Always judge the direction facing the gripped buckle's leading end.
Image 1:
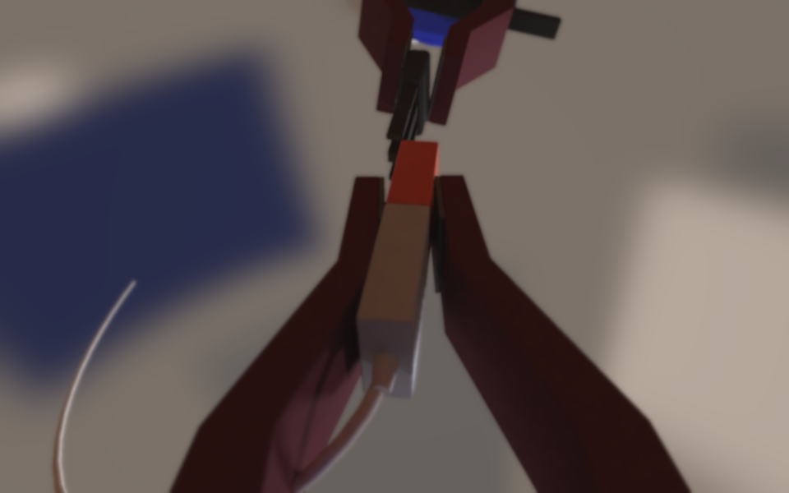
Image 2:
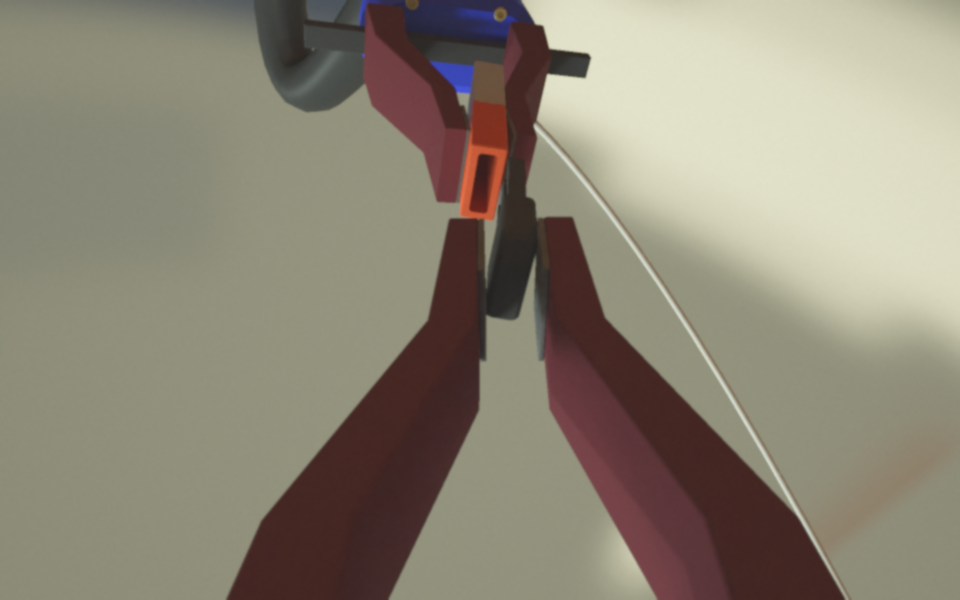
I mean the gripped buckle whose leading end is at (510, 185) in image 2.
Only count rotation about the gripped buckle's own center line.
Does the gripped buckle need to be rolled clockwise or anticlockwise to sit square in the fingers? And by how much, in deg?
Clockwise, 11 degrees
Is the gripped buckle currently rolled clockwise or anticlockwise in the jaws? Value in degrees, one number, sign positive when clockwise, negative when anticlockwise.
-11
